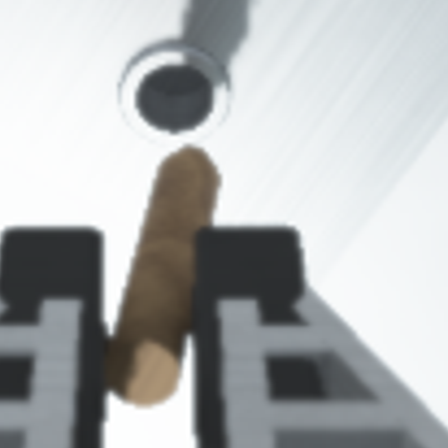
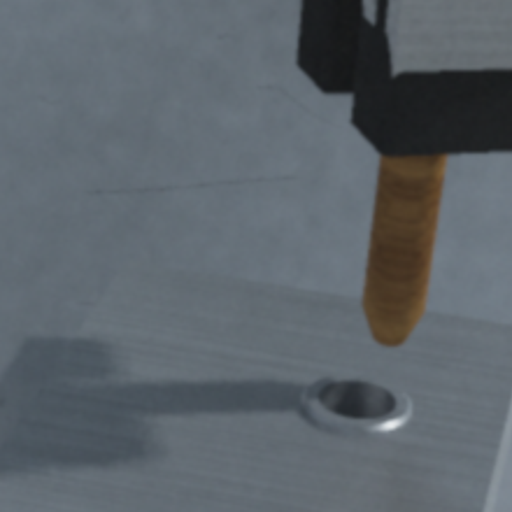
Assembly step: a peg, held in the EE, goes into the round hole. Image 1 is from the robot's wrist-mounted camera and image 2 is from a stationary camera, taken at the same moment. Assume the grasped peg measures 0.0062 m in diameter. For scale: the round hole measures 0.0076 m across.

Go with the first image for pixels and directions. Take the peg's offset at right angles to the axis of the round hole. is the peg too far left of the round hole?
no
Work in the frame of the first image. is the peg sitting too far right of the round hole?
yes
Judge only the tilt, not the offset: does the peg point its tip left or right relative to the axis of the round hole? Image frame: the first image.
right
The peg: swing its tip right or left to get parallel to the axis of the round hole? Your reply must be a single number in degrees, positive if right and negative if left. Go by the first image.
-6
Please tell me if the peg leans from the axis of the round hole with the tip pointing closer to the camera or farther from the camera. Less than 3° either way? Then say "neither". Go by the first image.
neither
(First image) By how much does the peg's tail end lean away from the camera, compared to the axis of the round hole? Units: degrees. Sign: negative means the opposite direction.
-2
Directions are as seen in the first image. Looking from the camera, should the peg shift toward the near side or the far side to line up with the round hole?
Near side
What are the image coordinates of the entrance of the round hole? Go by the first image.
[174, 99]
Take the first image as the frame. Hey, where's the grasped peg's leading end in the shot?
[192, 160]
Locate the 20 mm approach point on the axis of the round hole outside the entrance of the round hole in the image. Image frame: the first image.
[171, 212]
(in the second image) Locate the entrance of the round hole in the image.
[357, 399]
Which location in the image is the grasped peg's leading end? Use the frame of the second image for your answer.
[389, 337]
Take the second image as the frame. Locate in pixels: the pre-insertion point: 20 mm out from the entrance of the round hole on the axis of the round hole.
[378, 211]
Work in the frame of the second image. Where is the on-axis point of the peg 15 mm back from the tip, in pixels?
[407, 204]
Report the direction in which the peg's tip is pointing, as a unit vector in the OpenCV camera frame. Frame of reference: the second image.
[-0.10, 0.83, 0.54]
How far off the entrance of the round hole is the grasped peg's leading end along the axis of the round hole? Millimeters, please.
5.6 mm
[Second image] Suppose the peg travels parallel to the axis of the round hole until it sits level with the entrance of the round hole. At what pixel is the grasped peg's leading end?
[383, 387]
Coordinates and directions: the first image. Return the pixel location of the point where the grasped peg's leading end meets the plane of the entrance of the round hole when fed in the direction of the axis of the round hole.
[192, 130]
